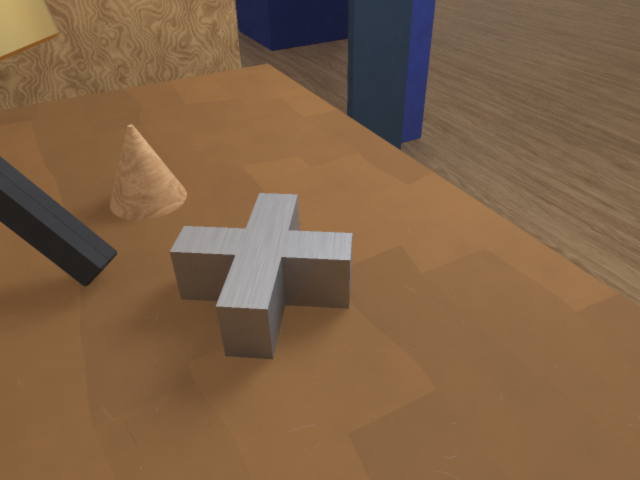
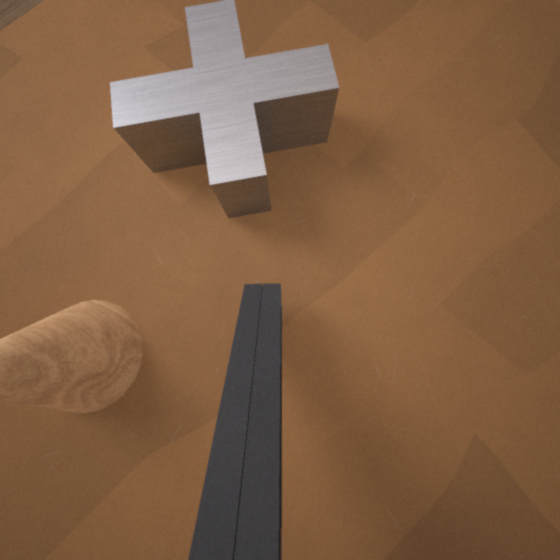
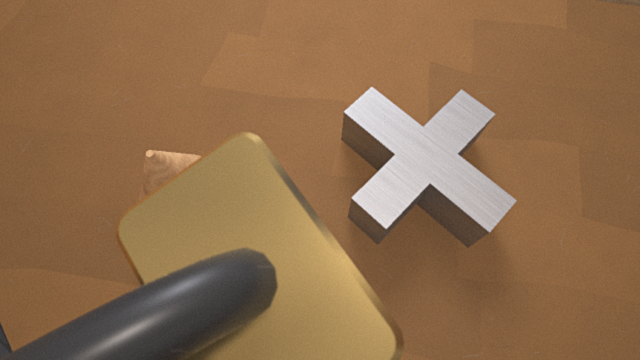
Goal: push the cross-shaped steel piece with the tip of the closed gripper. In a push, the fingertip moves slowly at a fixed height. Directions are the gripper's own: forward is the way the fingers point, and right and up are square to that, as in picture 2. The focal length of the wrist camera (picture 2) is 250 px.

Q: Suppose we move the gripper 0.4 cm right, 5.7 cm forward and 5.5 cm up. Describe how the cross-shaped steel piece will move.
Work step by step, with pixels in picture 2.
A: The push goes from (264, 301) to (272, 145).
In picture 2, it goes mostly up.
The center of mass is at (231, 115). Projected to the push's height, it's at (234, 127).
The push's line passes right of the center of mass.
Pushing up, right of the center of mass, turns it counterclockwise.
Answer: It slides, and turns counterclockwise by about 15° (seen from above).

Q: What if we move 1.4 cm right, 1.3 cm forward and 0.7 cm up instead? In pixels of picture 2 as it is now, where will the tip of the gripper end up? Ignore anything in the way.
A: (293, 272)
